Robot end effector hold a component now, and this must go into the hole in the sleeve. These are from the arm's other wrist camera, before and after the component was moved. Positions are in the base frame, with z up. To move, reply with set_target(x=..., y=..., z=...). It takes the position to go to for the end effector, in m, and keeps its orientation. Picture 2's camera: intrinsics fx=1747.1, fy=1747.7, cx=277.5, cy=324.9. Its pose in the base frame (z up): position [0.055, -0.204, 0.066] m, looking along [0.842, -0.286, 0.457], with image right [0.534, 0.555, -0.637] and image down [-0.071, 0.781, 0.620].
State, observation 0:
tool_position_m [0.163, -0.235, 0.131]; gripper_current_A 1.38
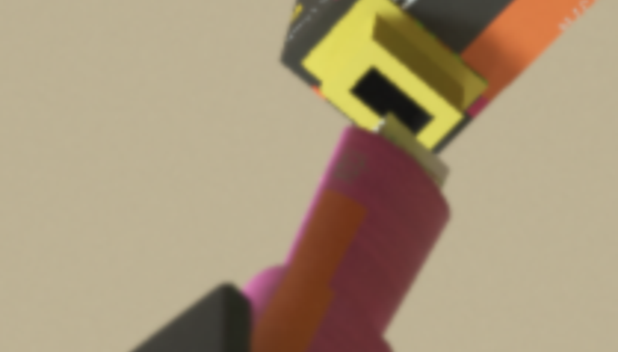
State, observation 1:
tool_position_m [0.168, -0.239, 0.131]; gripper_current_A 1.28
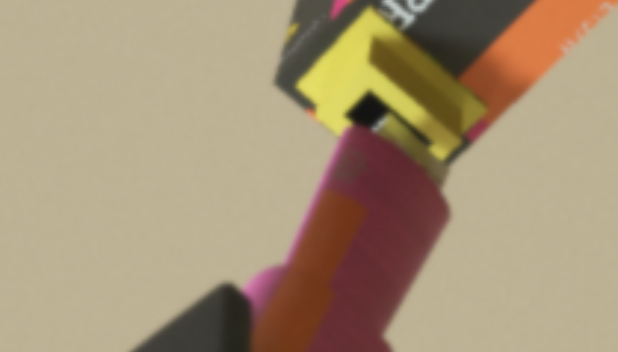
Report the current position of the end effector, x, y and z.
[0.168, -0.239, 0.131]
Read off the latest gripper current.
1.28 A
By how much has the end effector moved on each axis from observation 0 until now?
[0.005, -0.004, 0.000]
